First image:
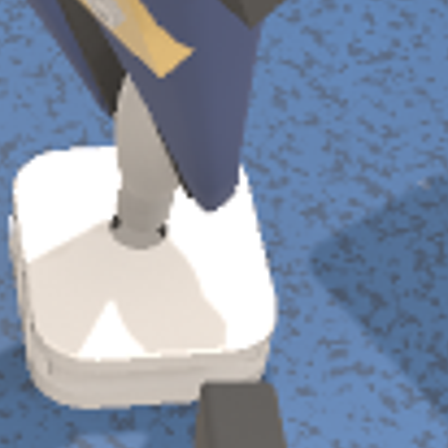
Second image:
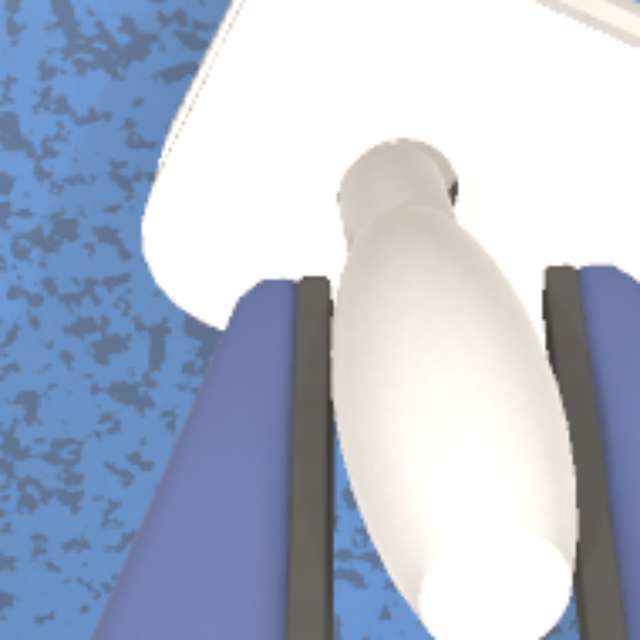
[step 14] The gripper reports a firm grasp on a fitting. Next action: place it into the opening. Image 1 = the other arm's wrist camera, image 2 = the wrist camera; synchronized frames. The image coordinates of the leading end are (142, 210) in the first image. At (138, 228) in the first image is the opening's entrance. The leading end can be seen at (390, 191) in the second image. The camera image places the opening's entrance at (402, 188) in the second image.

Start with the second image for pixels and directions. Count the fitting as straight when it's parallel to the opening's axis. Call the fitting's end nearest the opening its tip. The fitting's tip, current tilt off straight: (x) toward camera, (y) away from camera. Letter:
x

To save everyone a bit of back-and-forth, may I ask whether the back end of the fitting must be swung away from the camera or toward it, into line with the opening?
Toward

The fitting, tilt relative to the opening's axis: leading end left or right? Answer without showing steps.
left

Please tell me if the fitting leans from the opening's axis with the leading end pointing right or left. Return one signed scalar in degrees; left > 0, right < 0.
8

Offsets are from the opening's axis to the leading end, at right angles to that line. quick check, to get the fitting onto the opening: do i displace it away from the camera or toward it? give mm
away from the camera, 1.0 mm

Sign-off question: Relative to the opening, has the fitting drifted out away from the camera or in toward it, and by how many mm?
In toward the camera, 1.0 mm

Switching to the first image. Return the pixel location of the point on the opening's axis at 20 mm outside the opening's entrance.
(154, 115)

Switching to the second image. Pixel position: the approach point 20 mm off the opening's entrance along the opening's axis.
(406, 376)

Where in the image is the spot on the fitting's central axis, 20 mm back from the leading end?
(444, 396)

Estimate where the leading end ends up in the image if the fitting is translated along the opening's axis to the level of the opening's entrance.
(390, 175)

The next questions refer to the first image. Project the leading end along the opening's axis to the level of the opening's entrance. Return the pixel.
(140, 221)
